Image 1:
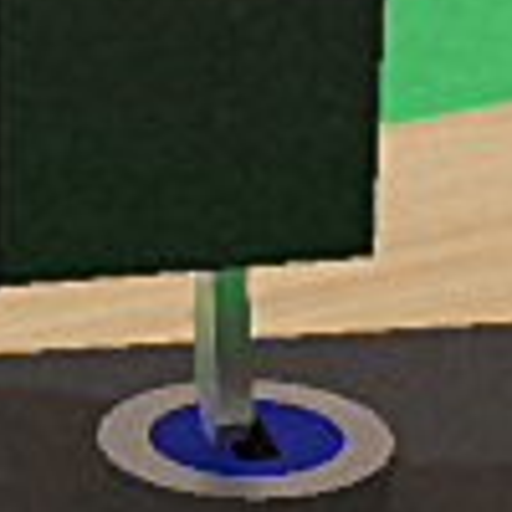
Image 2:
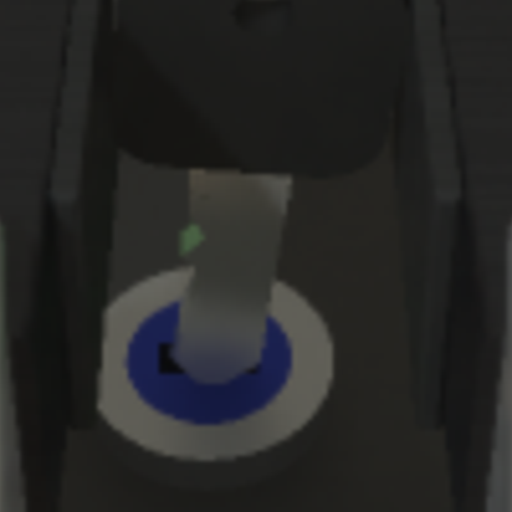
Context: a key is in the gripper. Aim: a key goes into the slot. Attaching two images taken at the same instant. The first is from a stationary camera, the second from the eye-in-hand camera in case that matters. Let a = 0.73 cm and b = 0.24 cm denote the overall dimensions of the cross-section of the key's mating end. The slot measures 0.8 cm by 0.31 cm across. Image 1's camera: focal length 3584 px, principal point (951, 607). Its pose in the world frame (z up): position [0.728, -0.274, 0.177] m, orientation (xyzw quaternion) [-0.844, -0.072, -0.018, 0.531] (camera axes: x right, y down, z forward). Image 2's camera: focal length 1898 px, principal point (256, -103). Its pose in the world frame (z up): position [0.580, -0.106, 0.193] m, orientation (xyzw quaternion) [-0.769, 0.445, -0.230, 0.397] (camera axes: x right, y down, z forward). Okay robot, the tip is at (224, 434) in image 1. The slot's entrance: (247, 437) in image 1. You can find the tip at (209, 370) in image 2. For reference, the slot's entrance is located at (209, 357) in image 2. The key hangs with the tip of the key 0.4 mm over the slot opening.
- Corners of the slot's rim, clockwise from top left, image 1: (210, 415), (254, 412), (283, 459), (239, 462)
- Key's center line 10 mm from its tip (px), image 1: (219, 306)
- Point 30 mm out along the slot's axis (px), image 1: (257, 16)
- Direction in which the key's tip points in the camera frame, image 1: [-0.08, 0.83, 0.55]
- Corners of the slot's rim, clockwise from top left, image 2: (159, 343), (259, 343), (259, 372), (158, 372)
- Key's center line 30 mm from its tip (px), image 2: (248, 109)
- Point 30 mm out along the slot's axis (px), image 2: (203, 73)
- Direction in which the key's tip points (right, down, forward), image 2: [-0.10, 0.76, 0.64]
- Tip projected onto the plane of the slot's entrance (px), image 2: (209, 373)
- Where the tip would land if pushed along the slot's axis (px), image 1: (224, 439)

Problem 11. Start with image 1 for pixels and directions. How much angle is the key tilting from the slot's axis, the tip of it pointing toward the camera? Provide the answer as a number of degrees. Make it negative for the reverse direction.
-7

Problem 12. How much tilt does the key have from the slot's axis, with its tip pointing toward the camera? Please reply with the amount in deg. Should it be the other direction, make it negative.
-7

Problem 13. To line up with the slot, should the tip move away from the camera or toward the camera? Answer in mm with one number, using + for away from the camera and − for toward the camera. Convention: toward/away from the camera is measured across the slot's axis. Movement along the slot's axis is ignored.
0.5

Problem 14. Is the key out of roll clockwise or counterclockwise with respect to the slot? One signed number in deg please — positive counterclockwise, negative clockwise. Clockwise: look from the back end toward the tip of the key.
0

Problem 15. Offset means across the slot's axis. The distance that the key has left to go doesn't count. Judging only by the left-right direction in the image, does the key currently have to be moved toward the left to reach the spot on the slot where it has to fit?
No

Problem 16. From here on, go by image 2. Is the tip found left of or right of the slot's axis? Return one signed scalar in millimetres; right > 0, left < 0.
0.0
